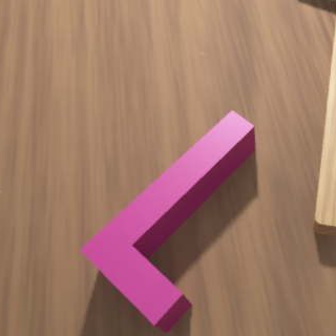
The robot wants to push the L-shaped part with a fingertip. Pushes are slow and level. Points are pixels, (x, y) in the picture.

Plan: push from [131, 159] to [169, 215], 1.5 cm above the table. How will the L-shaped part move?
It slides along with almost no turn.
